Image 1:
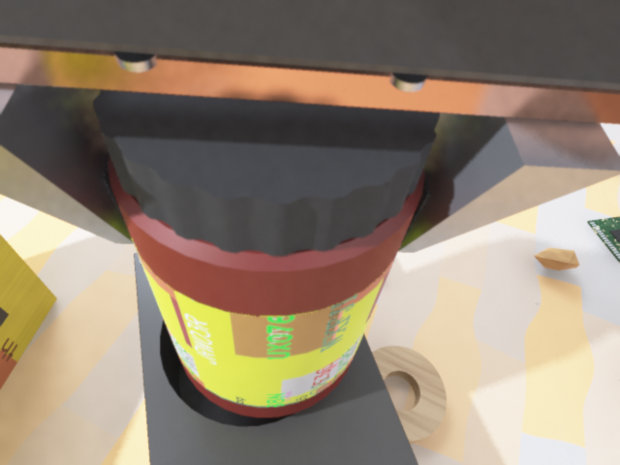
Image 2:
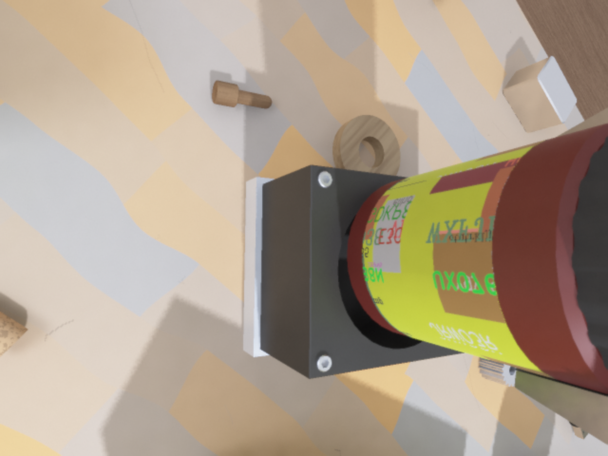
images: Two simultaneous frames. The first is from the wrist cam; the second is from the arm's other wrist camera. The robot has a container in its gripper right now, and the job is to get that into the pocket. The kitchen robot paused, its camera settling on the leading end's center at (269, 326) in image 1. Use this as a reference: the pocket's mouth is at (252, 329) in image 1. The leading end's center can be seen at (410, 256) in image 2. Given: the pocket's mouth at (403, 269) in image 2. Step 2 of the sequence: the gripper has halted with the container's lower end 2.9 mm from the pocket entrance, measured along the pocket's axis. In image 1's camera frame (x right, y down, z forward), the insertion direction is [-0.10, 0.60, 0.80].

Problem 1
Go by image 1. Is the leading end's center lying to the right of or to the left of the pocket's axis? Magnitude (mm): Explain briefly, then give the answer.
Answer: Leading end at (269, 326), pocket at (252, 329)
Gap along the axis ≈ 2.9 mm
Pushed straight in, it lands at (269, 329)
Its miss has a component of 16.3 px right
Scale that way ≈ 2.67 px/mm
Offset = 16.3 / 2.67 = 6.1 mm
Answer: right, 6.1 mm

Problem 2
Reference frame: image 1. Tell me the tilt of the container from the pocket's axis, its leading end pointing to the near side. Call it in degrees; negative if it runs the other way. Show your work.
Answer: Leading end at (269, 326)
50 mm back along its center line: (271, 241)
If it were straight, that would be at (272, 250)
The difference has a component of 9.3 px to the far side
At about 3.01 px/mm, that's 9.3 / 3.01 = 3.1 mm
Its tail end leans asin(3.1 / 50) = 4° that way, so its leading end points to the near side
Answer: +4

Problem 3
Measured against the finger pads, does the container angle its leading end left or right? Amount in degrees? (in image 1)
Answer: right, 1°
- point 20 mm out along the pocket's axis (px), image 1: (252, 305)
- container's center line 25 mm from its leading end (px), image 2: (455, 256)
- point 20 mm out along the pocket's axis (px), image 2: (439, 271)
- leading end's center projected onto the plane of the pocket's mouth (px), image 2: (405, 255)
